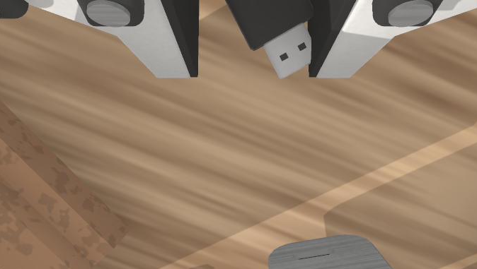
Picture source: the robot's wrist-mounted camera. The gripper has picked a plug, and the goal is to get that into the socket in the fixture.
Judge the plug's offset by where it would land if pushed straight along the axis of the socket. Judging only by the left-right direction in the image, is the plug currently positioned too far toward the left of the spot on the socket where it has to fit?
No
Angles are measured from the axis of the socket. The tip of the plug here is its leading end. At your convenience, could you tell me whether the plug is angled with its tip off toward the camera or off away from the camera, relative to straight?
Away
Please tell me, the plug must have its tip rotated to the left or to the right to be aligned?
To the left.
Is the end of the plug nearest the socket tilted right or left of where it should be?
right
